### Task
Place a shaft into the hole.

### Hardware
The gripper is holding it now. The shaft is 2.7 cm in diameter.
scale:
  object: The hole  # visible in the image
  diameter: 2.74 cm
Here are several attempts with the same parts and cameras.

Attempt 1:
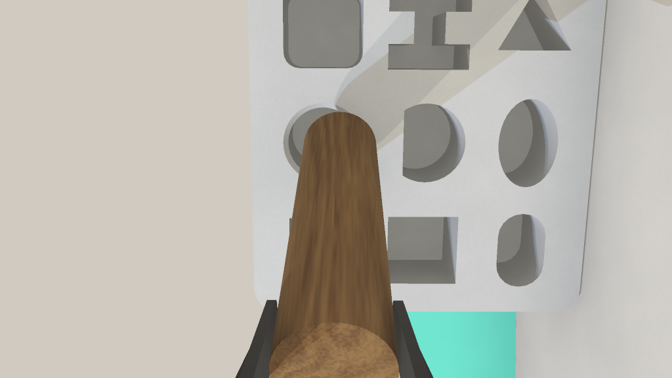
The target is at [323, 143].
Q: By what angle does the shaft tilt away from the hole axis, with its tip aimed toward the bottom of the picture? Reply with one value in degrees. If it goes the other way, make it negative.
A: -16
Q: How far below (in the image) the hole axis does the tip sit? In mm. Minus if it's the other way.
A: -0.3
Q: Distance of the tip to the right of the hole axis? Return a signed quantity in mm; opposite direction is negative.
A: 6.4
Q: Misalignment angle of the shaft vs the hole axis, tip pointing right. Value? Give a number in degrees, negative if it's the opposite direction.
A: 2
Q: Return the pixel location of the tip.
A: [339, 145]
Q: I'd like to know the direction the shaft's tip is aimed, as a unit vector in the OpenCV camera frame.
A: [0.02, -0.47, 0.89]
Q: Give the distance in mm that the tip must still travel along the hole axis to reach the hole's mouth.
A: Hard to tell when looking along the axis: roughly 0 to 23 mm. A side view would help.

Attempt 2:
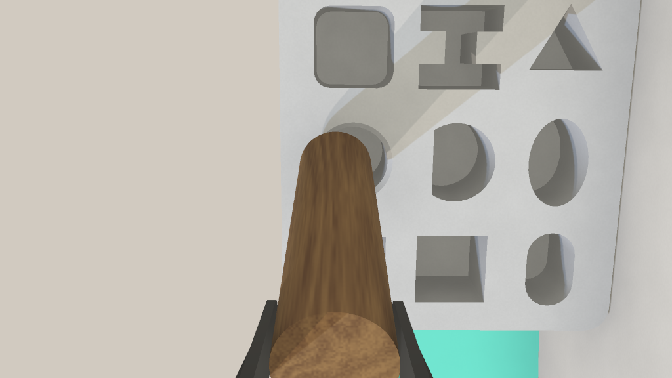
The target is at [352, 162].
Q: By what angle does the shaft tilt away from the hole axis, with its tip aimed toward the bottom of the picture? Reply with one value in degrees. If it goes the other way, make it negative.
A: -11
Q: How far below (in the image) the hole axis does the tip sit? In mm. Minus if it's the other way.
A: 0.0
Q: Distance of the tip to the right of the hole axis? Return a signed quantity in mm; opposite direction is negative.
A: -6.7
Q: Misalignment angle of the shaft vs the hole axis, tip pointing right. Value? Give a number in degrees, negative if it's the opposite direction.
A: 0
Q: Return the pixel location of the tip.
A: [335, 165]
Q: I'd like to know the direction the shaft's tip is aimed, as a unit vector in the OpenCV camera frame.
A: [0.00, -0.39, 0.92]
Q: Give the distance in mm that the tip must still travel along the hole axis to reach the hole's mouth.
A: Hard to tell when looking along the axis: roughly 0 to 20 mm. A side view would help.

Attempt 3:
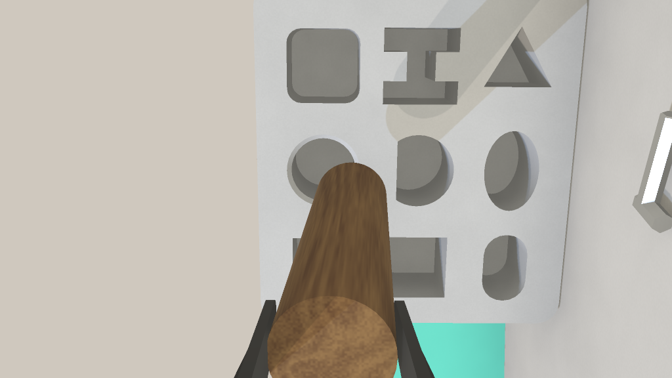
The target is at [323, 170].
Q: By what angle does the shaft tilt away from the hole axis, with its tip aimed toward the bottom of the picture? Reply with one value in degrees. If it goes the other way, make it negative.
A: -2
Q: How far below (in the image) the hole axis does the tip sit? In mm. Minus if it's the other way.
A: 4.5
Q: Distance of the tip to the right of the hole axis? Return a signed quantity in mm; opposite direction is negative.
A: 11.3
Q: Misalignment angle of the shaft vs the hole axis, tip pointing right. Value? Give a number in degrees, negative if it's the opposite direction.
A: 3
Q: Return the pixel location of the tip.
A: [351, 196]
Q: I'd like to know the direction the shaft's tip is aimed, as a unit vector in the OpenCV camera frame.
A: [0.06, -0.27, 0.96]
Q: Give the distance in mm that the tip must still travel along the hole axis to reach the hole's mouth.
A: Hard to tell when looking along the axis: roughly 13 to 41 mm. A side view would help.

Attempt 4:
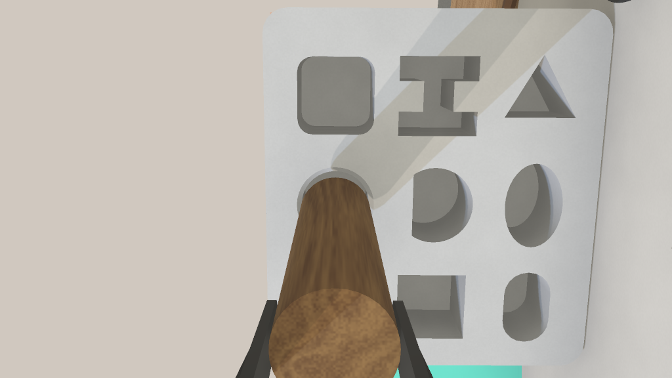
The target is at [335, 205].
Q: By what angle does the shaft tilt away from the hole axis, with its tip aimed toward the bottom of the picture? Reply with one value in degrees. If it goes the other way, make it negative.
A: 0
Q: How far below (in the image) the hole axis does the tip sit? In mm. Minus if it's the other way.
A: 0.0
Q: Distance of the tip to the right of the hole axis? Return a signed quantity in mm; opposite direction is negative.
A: 0.0
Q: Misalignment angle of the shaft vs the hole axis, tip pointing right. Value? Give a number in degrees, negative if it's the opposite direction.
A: 0
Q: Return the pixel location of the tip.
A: [335, 211]
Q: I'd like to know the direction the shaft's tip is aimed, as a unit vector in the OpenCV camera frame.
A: [0.00, -0.21, 0.98]
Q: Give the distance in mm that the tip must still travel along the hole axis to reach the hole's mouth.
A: Hard to tell when looking along the axis: roughly 0 to 23 mm. A side view would help.

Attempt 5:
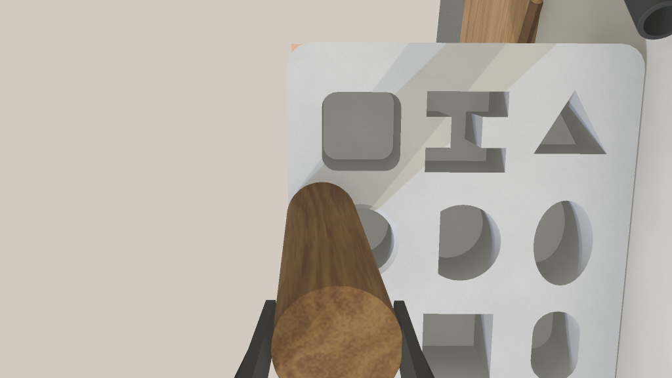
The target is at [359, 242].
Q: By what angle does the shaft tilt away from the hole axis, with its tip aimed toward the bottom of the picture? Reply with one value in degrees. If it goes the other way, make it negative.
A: 0
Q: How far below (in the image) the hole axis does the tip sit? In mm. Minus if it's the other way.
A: -11.1
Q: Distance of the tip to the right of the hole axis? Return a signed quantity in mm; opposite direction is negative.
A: -15.0
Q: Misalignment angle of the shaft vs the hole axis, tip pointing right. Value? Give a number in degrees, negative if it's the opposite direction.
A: -3
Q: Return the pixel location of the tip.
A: [321, 216]
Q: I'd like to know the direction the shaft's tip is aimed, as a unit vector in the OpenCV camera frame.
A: [-0.05, -0.19, 0.98]
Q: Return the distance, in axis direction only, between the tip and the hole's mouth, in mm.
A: 1.7 mm

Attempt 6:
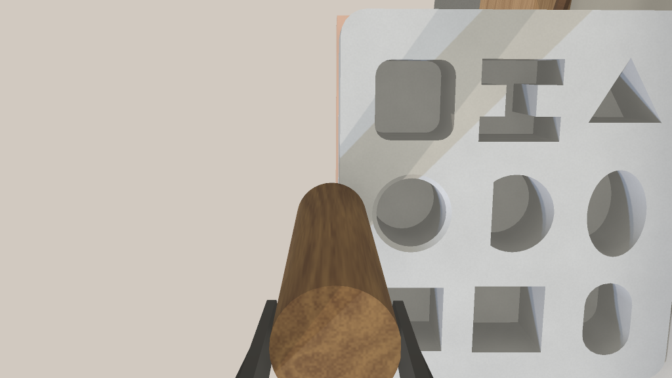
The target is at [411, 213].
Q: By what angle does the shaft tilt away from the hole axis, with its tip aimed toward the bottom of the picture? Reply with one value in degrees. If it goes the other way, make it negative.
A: 0
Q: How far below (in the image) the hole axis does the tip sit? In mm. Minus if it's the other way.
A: 1.1
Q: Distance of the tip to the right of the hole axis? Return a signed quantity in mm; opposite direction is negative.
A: -31.2
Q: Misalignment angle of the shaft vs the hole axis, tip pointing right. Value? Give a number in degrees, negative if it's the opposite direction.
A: 0
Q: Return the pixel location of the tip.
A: [331, 216]
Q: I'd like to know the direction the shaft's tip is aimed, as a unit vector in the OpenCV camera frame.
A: [-0.01, -0.19, 0.98]
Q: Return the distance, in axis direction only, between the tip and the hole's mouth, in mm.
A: 0.1 mm

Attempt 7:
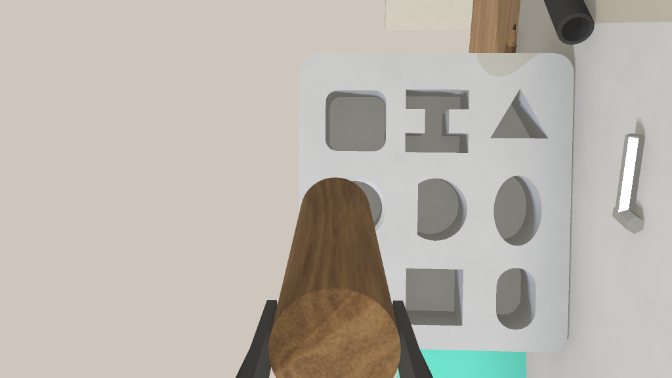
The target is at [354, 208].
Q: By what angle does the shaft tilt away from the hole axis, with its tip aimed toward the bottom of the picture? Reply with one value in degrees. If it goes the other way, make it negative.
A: -10
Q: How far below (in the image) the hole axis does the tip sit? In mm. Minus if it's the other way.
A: -3.6
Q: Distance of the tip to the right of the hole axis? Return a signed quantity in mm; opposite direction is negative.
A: -5.6
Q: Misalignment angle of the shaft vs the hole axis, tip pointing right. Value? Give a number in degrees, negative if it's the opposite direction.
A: -3
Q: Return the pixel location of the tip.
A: [335, 211]
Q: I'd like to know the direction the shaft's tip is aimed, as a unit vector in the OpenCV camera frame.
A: [0.00, -0.21, 0.98]
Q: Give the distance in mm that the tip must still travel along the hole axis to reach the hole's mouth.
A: Hard to tell when looking along the axis: roughly 53 to 85 mm. A side view would help.

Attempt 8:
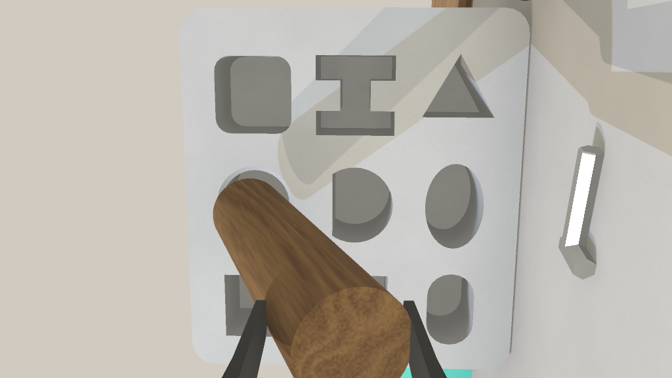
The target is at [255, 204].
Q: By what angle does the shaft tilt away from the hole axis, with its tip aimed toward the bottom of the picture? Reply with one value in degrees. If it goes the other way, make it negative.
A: -1
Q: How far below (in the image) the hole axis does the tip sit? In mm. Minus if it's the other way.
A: 0.0
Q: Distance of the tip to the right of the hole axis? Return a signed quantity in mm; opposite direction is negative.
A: 0.2
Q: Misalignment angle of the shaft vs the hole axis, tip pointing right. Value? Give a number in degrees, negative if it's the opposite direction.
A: -21
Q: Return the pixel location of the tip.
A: [248, 213]
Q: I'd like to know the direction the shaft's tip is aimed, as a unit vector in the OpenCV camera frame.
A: [-0.32, -0.20, 0.93]
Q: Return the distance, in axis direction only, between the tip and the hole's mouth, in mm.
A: 16.0 mm
